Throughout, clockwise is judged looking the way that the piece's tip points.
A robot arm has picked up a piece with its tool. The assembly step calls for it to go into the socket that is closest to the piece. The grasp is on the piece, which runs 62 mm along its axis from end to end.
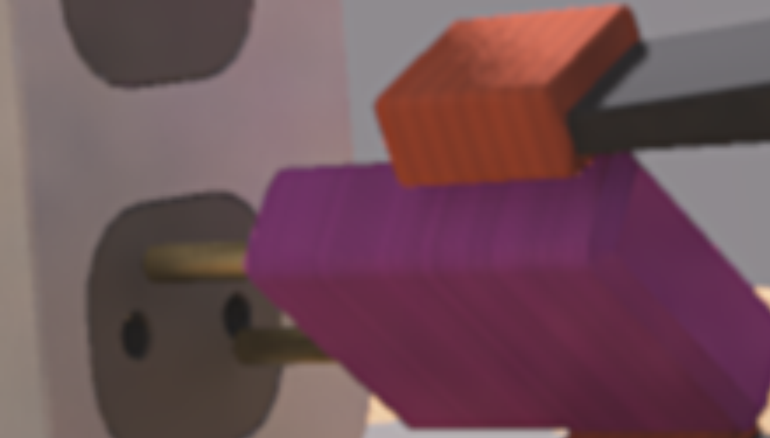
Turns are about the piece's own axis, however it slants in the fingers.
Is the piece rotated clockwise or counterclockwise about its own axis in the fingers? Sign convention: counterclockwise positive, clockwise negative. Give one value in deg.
+31
